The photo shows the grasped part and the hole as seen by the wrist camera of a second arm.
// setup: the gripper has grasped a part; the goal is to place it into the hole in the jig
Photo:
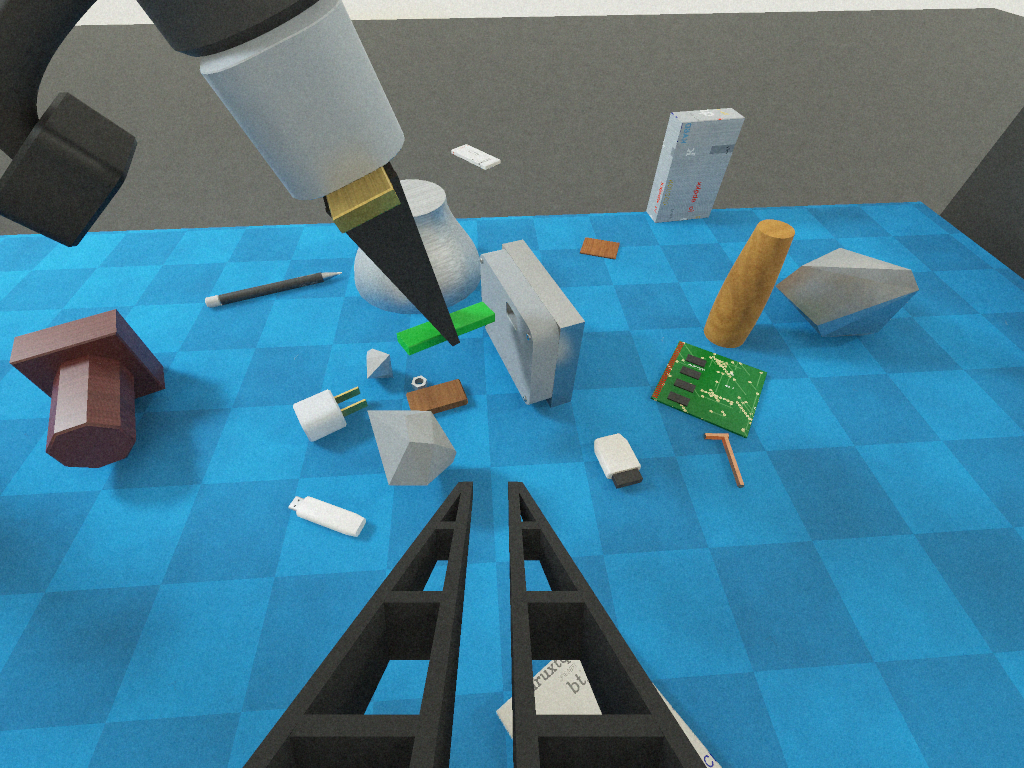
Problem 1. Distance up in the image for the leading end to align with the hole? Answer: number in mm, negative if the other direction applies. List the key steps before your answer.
Leading end at (488, 311), hole at (511, 316)
Gap along the axis ≈ 13.5 mm
Pushed straight in, it lands at (508, 306)
Its miss has a component of 10.2 px up in the image
Scale that way ≈ 1.63 px/mm
Offset = 10.2 / 1.63 = 6.3 mm
Answer: -6.3
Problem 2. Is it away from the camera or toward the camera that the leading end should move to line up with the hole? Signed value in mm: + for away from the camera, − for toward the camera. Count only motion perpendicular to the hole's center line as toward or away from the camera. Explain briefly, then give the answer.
Leading end at (488, 311), hole at (511, 316)
Gap along the axis ≈ 13.5 mm
Pushed straight in, it lands at (508, 306)
Its miss has a component of 0.3 px away from the camera
Scale that way ≈ 0.47 px/mm
Offset = 0.3 / 0.47 = 0.6 mm
Answer: -0.6
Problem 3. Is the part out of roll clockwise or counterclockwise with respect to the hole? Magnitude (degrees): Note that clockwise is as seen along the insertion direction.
0 degrees
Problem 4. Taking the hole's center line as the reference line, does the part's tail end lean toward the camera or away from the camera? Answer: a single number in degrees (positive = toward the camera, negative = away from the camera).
14
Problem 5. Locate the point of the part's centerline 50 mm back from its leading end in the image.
(415, 339)
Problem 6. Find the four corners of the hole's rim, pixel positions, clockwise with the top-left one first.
(506, 300), (517, 318), (516, 331), (506, 313)
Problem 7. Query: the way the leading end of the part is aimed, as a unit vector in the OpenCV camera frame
[0.81, -0.39, 0.44]
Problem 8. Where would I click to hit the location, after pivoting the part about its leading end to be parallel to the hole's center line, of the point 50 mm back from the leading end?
(408, 331)
